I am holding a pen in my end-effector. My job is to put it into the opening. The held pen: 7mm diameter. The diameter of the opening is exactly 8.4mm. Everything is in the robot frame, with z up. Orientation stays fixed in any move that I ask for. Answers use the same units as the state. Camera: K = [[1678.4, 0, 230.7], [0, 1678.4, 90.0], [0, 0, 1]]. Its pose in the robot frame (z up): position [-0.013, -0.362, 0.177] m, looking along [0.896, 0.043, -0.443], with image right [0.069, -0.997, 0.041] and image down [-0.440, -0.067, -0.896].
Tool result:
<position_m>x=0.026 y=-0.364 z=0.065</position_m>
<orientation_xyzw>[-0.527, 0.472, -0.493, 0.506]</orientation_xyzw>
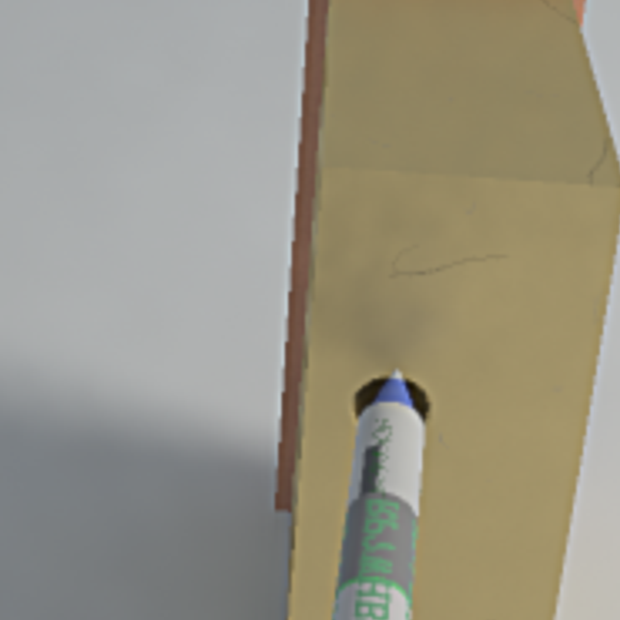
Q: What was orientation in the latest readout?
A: [-0.527, 0.472, -0.493, 0.506]
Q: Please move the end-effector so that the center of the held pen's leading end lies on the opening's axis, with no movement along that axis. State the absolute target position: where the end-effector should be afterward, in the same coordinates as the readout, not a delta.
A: x=0.026 y=-0.364 z=0.060
